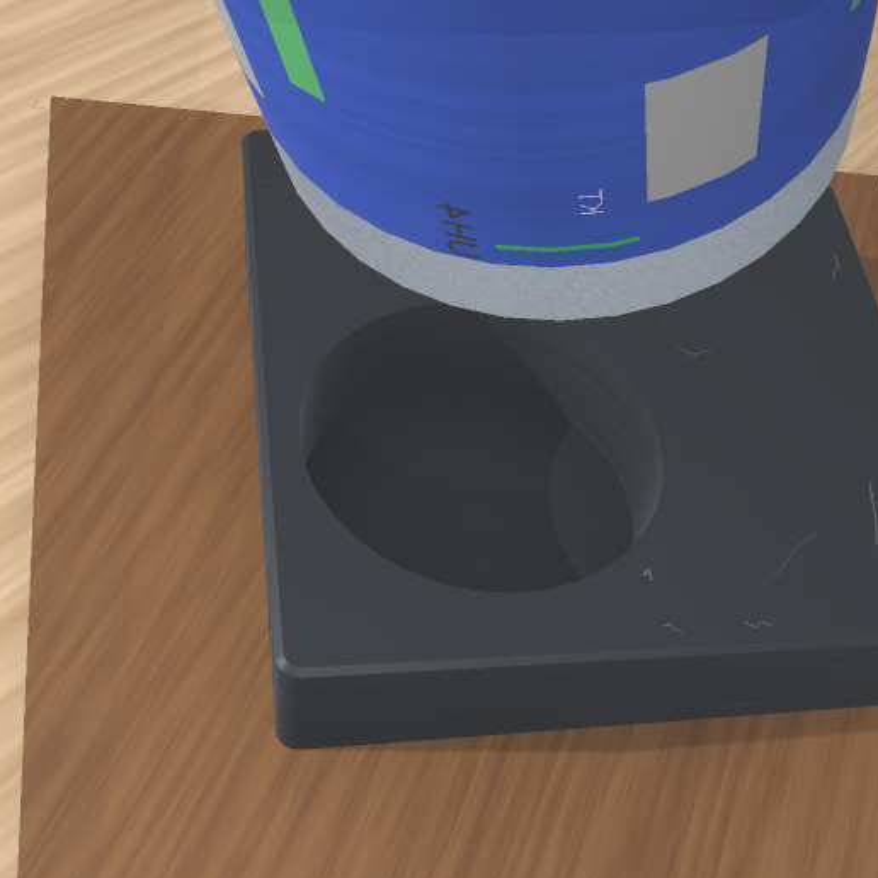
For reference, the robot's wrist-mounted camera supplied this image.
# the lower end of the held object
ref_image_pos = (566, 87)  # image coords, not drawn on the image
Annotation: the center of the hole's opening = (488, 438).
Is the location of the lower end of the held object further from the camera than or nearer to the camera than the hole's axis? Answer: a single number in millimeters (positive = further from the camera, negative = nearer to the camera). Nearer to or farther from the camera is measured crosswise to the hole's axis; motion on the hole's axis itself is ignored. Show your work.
Lower end at (566, 87), hole at (488, 438)
Gap along the axis ≈ 75.1 mm
Pushed straight in, it lands at (465, 527)
Its miss has a component of 91.8 px nearer to the camera
Scale that way ≈ 5.14 px/mm
Offset = 91.8 / 5.14 = 17.9 mm
So: -17.9
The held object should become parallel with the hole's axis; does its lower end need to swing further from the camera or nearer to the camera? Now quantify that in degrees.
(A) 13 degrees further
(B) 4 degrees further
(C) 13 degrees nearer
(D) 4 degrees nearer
C
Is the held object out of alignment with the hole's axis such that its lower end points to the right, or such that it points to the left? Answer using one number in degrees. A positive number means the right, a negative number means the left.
+14
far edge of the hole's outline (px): (517, 312)
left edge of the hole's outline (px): (305, 391)
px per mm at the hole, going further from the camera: 4.9
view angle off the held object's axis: 45 degrees
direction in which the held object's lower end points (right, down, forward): [0.00, 0.33, 0.94]
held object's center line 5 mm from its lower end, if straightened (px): (577, 40)
